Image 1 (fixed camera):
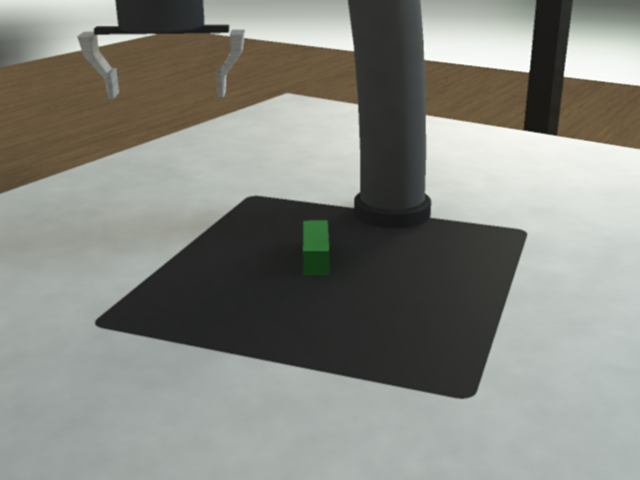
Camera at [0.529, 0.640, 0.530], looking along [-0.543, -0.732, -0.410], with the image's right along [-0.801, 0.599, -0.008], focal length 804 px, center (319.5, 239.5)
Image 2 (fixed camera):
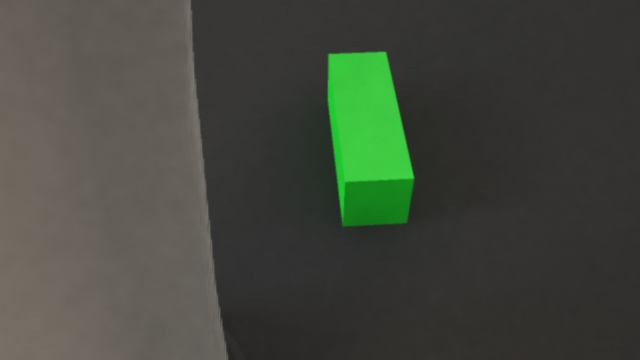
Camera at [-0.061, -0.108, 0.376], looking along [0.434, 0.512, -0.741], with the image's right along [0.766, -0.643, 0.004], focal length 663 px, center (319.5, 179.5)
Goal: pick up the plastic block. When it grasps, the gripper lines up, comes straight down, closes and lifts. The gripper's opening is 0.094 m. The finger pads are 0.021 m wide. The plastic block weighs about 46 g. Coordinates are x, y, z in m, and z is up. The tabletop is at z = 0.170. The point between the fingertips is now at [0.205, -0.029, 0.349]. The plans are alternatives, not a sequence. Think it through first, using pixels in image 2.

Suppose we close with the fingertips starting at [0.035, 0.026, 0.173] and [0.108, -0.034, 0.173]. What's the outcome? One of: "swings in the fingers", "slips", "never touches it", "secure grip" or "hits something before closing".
Open fingertips: [286, 216] and [524, 215]
Their height above the table: 0.003 m
Way in: clear.
The fingers overlap it by 0.023 m from their tips.
Width at the pads: 0.028 m
Once gripped, the pads press on it about 5° from head-on.
Weight: about 46 g
Center of mass: [365, 134], 0.035 m horizontally from the middle of where it's gripped
The pads can hold that.
Answer: secure grip

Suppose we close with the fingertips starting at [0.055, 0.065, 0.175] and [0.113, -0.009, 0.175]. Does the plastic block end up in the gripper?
Open fingertips: [265, 137] and [483, 171]
Their height above the table: 0.005 m
Way in: clear.
The fingers overlap it by 0.022 m from their tips.
Width at the pads: 0.031 m
Once gripped, the pads press on it head-on.
Weight: about 46 g
Center of mass: [365, 134], 0.003 m horizontally from the middle of where it's gripped
The pads can hold that.
Answer: Yes
